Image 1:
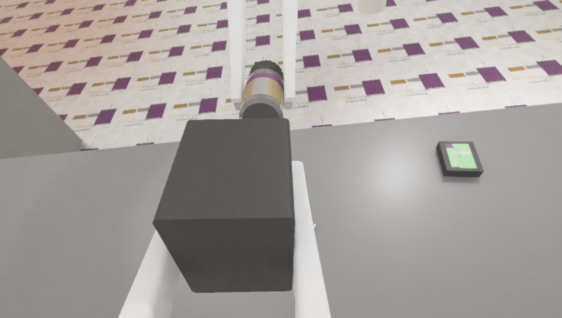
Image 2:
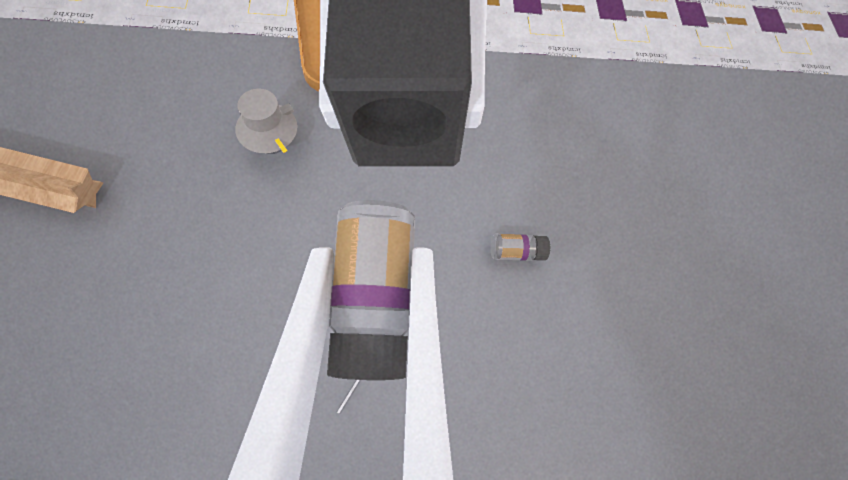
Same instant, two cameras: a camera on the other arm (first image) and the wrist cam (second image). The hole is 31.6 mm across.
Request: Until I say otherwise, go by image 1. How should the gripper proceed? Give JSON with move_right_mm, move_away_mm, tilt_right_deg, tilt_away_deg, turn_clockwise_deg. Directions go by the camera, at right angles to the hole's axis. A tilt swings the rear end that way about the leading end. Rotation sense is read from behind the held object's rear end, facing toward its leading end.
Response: {"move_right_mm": -7.2, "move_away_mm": -1.4, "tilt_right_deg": -2, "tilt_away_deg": -3, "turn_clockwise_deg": 0}
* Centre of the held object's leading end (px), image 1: [261, 119]
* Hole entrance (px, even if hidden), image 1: [244, 152]
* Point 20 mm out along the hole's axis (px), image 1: [246, 126]
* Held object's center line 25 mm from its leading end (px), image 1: [264, 96]
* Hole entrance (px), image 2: [400, 124]
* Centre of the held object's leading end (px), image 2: [377, 209]
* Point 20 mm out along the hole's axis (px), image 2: [398, 181]
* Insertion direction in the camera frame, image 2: [0.00, -0.97, 0.26]
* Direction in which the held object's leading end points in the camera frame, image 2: [0.04, -0.98, 0.20]
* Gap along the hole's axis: 28.8 mm
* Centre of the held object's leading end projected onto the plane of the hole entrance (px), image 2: [379, 128]
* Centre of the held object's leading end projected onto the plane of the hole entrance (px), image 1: [259, 155]
